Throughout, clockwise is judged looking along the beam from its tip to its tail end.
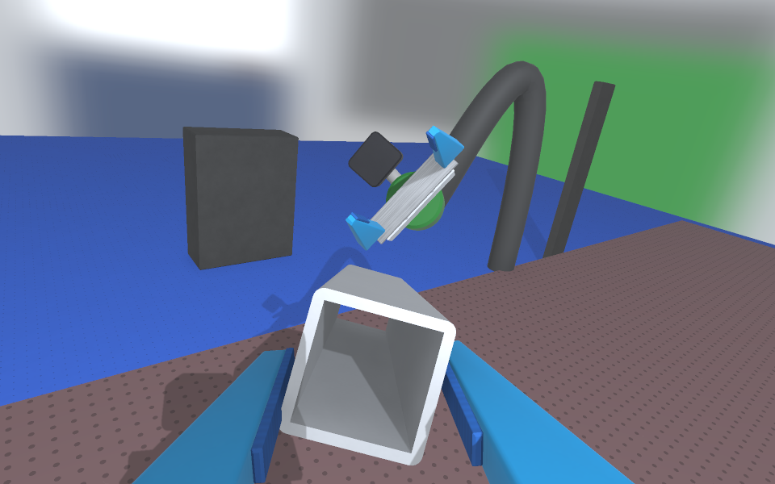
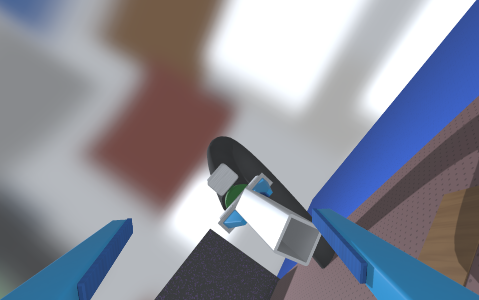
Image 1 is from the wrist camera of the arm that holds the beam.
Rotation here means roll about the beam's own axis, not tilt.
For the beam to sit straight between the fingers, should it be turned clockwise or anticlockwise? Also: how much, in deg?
17.6 deg clockwise
